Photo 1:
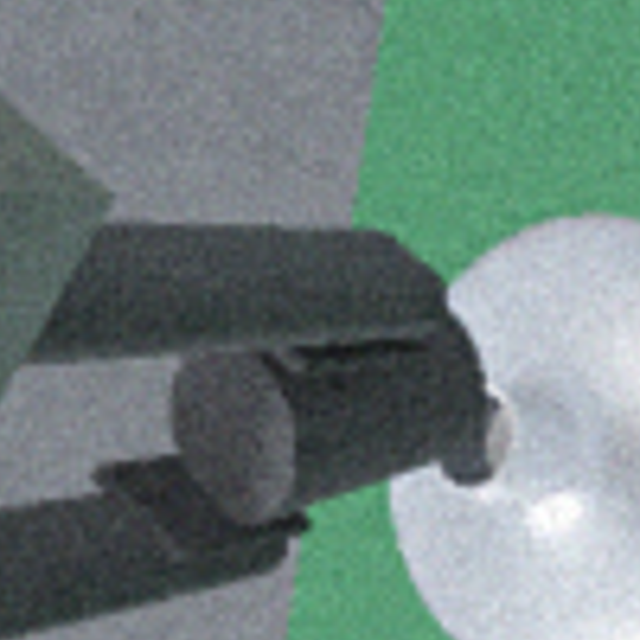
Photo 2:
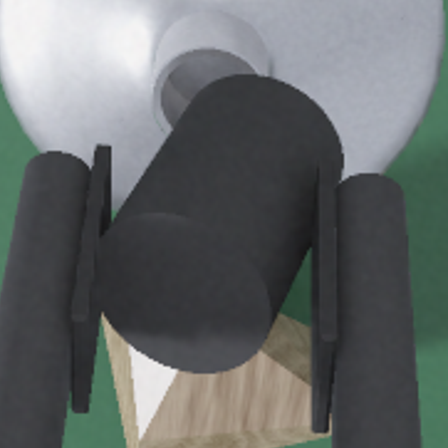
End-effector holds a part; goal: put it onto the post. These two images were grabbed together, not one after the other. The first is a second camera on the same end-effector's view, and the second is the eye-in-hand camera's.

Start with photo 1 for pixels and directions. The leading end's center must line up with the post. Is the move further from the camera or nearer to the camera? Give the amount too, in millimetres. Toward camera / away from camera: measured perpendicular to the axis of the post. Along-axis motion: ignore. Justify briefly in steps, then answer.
Photo 1: leading end at (423, 377), post at (470, 437)
Photo 2: leading end at (262, 146), post at (209, 100)
Let g be the gap along the axis, d the offset away from photo 1's camera, and s the offset downward in photo 1
s ≈ -5.6 mm
In photo 1 it looks 5.6 mm out along the axis: 0.62 g + 0.79 d + 0.02 s = 5.6
In photo 2 it looks 4.2 mm out along the axis: 0.42 g - 0.75 d + 0.5 s = 4.2
Solving: g = 12.3 mm, d = -2.4 mm
Final answer: further, 2.4 mm
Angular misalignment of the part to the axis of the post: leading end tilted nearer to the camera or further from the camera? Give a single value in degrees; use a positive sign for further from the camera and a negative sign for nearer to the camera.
-3
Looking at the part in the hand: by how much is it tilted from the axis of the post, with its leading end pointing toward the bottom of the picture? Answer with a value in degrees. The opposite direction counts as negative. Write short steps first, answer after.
Leading end at (423, 377)
20 mm back along its center line: (280, 417)
If it were straight, that would be at (289, 355)
The difference has a component of 63.2 px toward the bottom of the picture
At about 10.56 px/mm, that's 63.2 / 10.56 = 6.0 mm
Its back end leans asin(6.0 / 20) = 17° that way, so its leading end points toward the top of the picture
Final answer: -17
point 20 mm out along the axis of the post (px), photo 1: (348, 421)
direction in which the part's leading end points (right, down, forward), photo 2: [0.39, -0.39, 0.84]
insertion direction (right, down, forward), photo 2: [0.12, -0.30, 0.95]
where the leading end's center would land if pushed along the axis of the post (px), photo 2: (263, 97)
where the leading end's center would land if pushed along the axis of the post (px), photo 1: (495, 389)
